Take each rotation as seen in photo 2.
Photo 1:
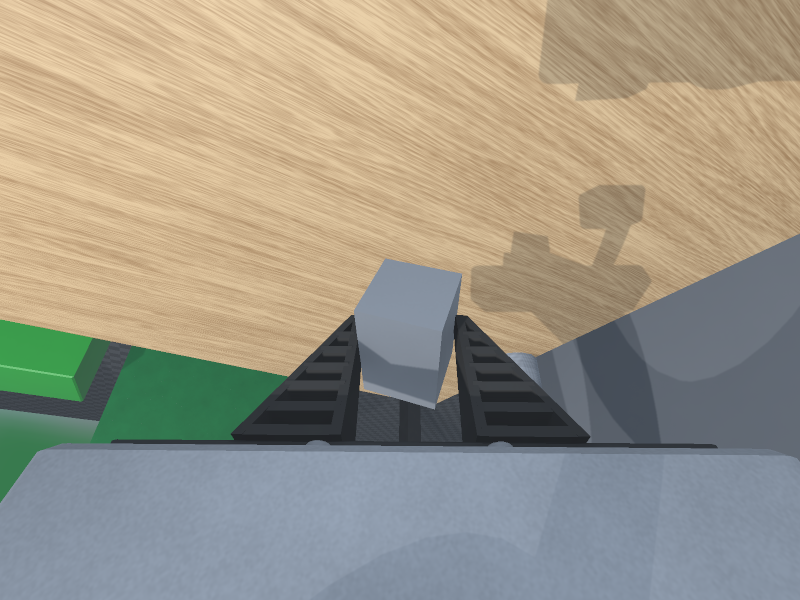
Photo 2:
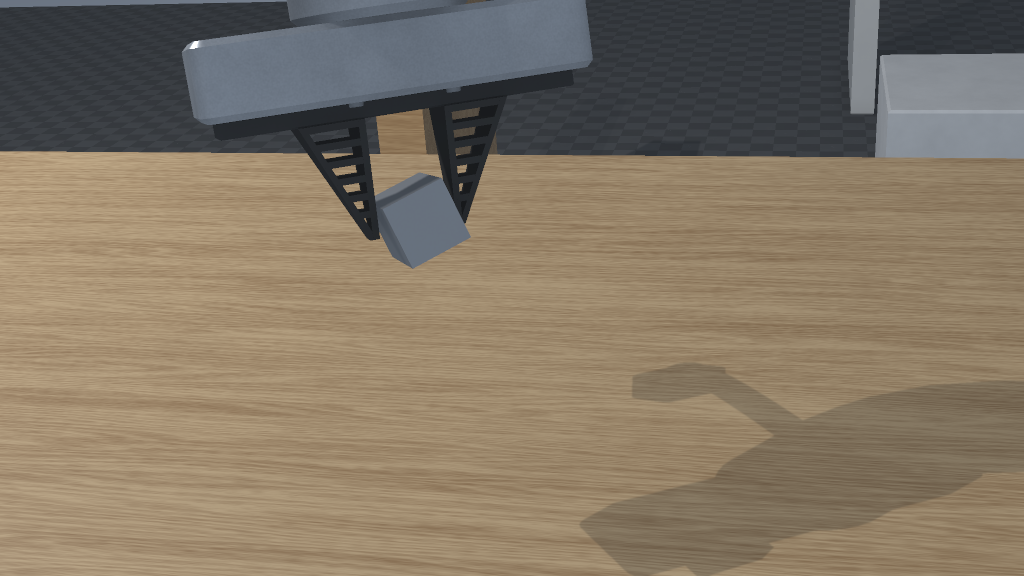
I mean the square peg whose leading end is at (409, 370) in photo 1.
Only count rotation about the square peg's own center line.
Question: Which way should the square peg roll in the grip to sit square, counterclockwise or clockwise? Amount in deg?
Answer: clockwise, 18 degrees

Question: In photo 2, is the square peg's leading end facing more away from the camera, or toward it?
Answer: toward
